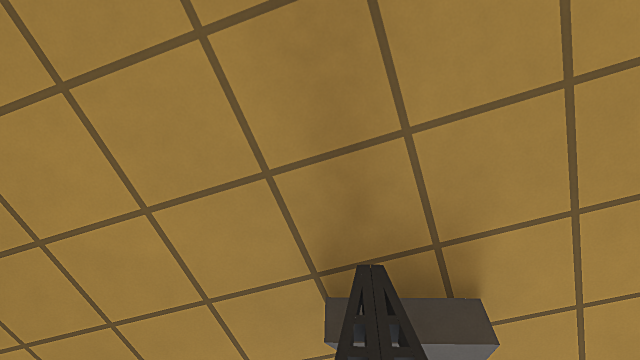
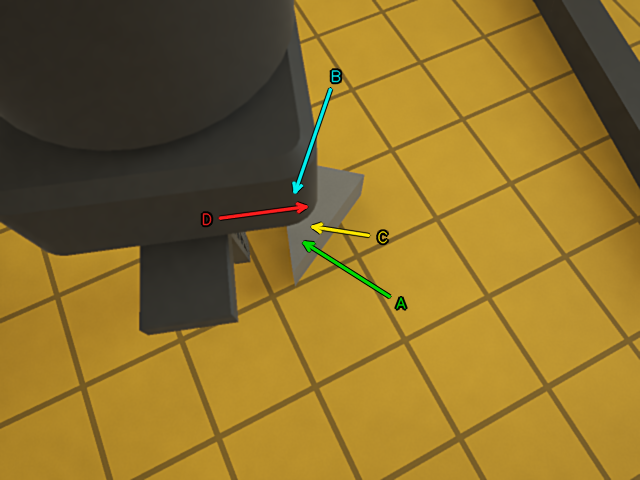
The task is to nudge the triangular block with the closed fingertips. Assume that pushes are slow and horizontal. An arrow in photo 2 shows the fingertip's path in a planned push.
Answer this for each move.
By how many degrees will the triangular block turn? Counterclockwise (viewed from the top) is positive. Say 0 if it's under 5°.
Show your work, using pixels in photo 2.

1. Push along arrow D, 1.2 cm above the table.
Center of mass: [312, 209]
Path: [220, 218] to [305, 206]
The line of the push goes through the center of mass.
That leaves almost no lever to turn it.
Answer: 0
